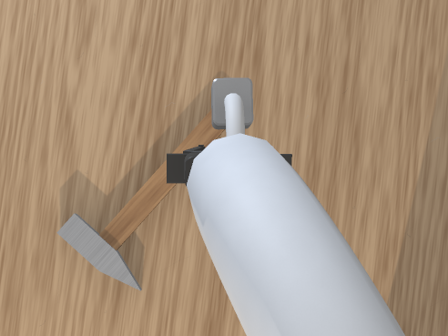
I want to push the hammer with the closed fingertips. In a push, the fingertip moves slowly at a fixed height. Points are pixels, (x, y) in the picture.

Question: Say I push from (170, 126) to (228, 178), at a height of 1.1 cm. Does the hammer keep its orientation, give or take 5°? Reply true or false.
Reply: false
